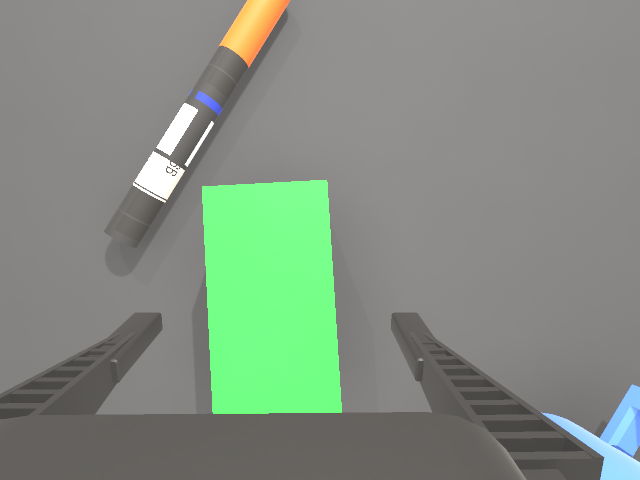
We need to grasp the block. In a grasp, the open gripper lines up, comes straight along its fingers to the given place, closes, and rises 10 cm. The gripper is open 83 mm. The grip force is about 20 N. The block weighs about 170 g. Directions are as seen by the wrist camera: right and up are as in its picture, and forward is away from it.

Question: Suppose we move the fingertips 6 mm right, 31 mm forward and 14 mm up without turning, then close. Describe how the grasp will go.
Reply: It's held firmly, and lifts cleanly.
